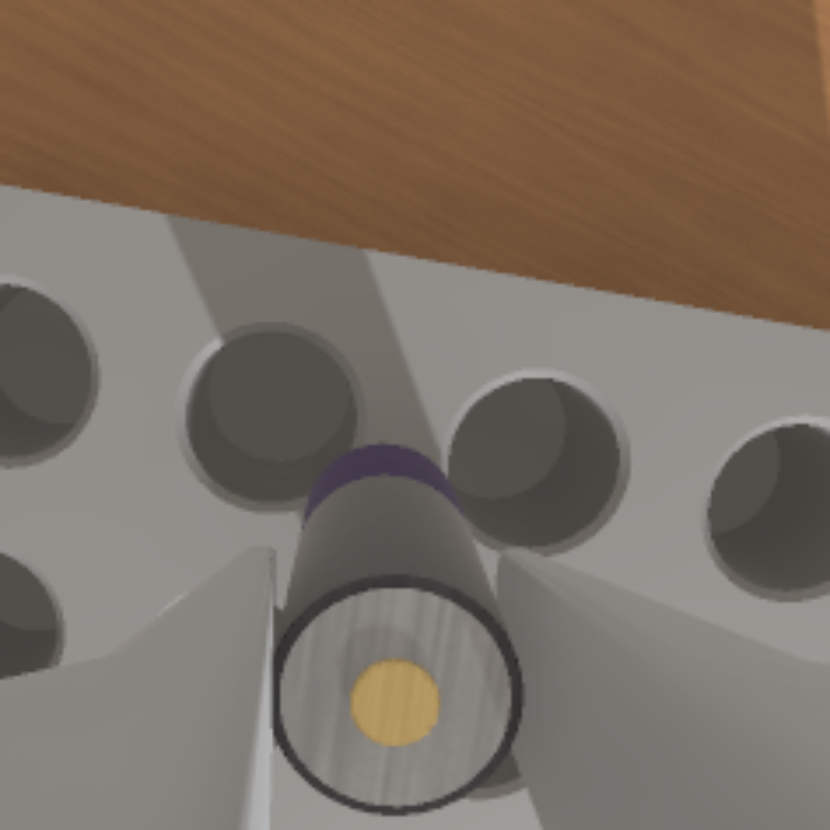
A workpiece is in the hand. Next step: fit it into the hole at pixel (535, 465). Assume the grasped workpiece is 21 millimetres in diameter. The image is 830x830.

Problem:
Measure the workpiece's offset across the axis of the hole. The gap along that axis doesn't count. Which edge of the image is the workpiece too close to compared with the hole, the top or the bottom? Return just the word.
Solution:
bottom
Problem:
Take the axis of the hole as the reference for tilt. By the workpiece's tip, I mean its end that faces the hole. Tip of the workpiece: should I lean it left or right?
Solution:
Left.
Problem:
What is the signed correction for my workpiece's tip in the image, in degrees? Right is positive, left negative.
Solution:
-2°
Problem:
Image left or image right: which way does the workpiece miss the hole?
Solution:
Image left
